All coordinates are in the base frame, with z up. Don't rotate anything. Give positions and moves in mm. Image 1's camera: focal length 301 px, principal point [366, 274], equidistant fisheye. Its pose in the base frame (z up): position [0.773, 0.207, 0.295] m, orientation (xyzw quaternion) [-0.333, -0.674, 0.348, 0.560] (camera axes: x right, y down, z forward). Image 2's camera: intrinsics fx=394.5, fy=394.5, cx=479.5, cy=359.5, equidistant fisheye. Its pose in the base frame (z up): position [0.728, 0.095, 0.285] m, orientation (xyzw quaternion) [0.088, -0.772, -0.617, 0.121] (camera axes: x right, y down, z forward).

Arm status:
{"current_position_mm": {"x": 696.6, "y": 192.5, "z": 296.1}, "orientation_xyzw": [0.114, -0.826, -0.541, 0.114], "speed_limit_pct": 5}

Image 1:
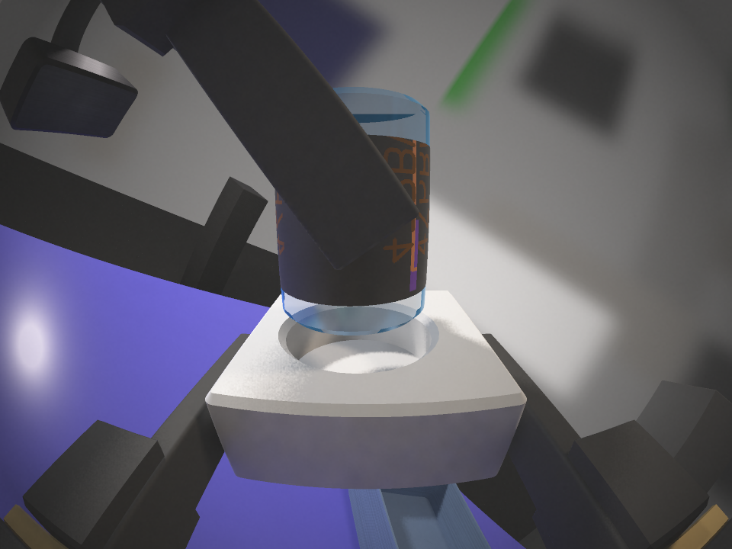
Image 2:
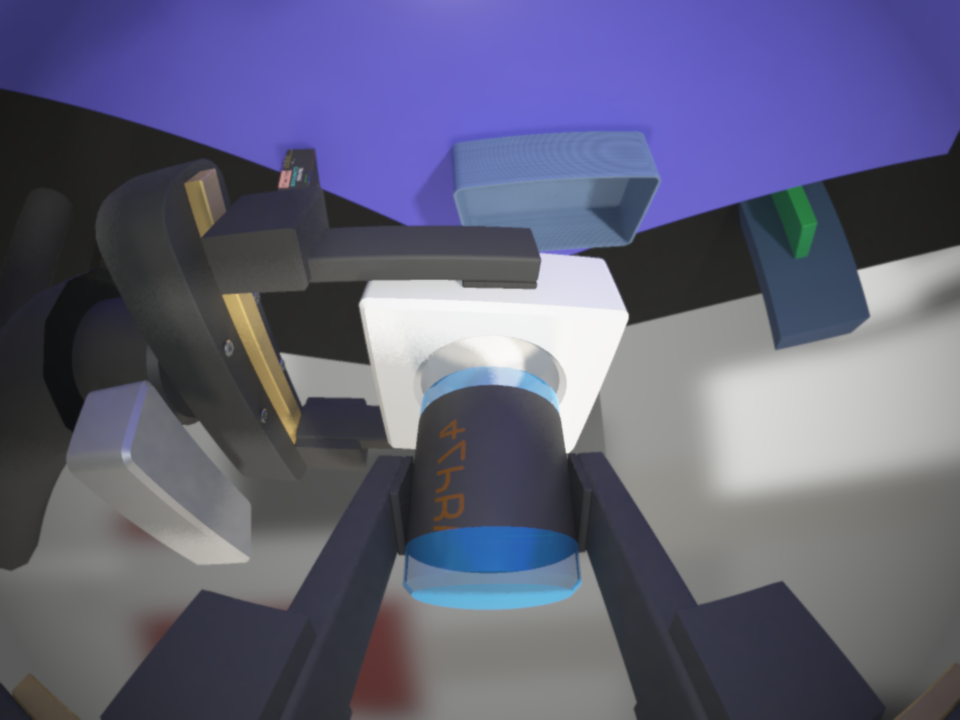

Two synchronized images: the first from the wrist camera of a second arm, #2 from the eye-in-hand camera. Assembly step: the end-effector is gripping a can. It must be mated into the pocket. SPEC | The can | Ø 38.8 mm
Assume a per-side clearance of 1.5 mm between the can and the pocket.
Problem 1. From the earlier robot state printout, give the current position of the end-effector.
{"x": 696.6, "y": 192.5, "z": 296.1}
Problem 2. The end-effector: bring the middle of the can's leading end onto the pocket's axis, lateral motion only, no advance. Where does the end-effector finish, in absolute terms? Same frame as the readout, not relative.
{"x": 696.1, "y": 193.5, "z": 296.8}
